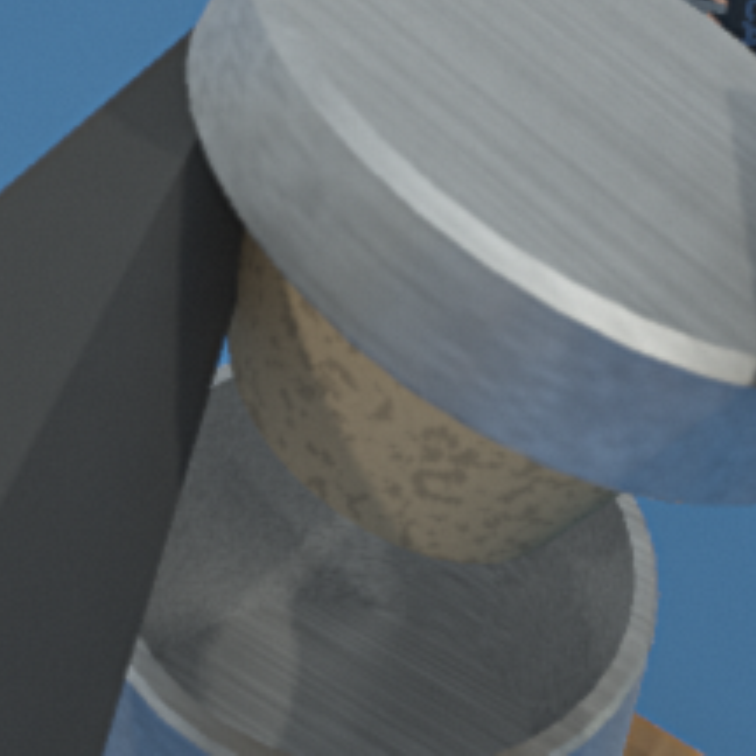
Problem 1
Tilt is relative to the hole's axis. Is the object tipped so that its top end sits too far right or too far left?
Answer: right
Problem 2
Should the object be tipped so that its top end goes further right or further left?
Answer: left
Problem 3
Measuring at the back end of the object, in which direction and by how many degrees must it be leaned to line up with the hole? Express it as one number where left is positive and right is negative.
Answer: +18°
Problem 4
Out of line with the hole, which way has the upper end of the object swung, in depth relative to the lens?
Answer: Away from the lens
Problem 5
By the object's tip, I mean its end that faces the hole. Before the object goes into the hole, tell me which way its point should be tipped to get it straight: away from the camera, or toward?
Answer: Away
